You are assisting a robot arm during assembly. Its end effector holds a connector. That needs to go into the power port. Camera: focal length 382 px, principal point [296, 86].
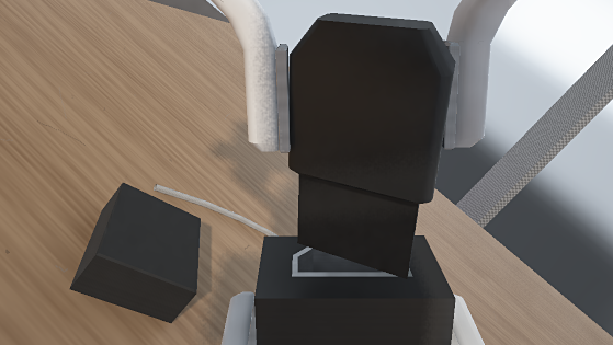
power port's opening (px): [349, 259]
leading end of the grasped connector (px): [354, 248]
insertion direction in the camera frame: [0.01, 0.97, 0.24]
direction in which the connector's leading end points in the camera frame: [-0.02, 0.94, 0.34]
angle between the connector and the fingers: 9°
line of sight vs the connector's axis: 48°
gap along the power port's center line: 6 mm
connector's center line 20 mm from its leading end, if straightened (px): [356, 155]
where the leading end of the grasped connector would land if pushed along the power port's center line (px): [353, 274]

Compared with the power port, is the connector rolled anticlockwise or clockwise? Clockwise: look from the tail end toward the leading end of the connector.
clockwise

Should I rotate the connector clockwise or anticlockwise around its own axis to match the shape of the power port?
anticlockwise

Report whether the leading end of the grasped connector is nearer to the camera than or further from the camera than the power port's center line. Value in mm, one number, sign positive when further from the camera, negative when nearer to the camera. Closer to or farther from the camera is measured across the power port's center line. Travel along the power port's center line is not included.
-4

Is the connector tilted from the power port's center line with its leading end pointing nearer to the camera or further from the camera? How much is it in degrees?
5° further

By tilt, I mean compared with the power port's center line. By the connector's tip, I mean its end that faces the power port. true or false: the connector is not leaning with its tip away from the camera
false
